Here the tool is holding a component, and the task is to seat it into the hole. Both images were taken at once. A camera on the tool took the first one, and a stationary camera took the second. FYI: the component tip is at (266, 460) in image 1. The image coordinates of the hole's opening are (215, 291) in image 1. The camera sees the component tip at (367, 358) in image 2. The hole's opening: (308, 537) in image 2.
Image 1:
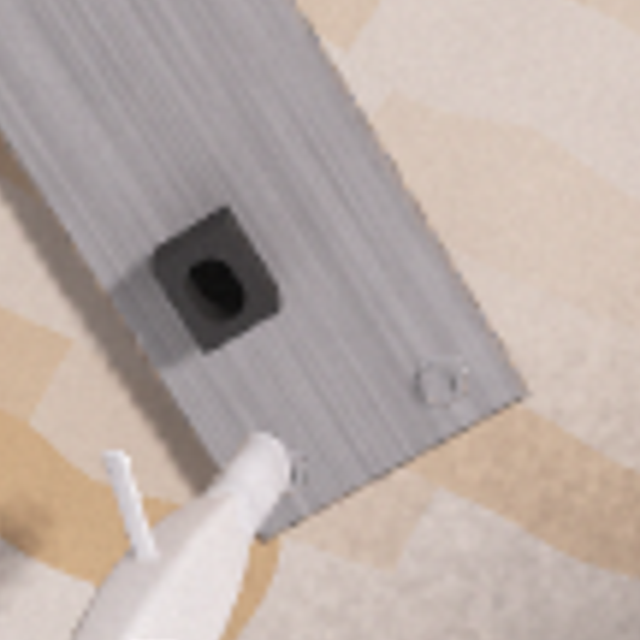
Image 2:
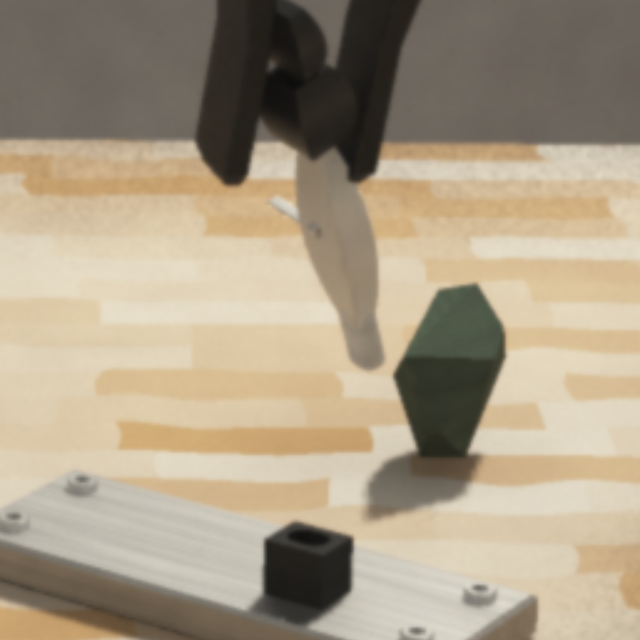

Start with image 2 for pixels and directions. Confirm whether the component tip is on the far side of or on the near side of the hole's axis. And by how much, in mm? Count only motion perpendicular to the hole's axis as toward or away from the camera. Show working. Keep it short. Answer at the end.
Image 2: tip at (367, 358), hole at (308, 537)
Image 1: tip at (266, 460), hole at (215, 291)
Let g be the gap along the axis, d the offset away from image 2's camera, and s the offset to the right in image 2
s ≈ 6.6 mm
In image 2 it looks 22.3 mm out along the axis: 0.92 g + 0.39 d = 22.3
In image 1 it looks 12.3 mm out along the axis: 0.26 g - 0.88 d + 0.39 s = 12.3
Solving: g = 25.7 mm, d = -3.5 mm
Answer: 3.5 mm to the near side

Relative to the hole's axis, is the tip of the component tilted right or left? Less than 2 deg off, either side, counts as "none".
right

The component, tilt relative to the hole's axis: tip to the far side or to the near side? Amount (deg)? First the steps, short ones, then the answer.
If it were straight, the component would be seen about 70° from end-on
It's seen about 48° from end-on
Its tail end leans 70 - 48 = 22° to the near side, so its tip points to the far side
Answer: 22 deg to the far side

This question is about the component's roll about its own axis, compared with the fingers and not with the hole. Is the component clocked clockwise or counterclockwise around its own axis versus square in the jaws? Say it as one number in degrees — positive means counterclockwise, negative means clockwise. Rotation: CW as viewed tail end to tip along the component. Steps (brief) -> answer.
Across its tip, its midline runs from (356, 366) to (378, 350)
Square in the fingers, that would run from (354, 364) to (381, 352)
So it's rolled about 19° counterclockwise
Answer: 19

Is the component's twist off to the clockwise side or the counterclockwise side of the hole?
clockwise
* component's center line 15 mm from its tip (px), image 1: (188, 572)
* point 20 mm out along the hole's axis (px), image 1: (210, 358)
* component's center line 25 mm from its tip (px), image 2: (331, 207)
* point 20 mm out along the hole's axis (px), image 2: (313, 390)
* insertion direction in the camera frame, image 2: [-0.01, 0.94, 0.35]
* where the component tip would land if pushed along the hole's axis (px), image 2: (360, 550)
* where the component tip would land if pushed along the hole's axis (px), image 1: (265, 361)

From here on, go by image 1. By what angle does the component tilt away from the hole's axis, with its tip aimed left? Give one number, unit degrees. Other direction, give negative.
-20

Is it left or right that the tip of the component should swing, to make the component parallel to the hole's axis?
left
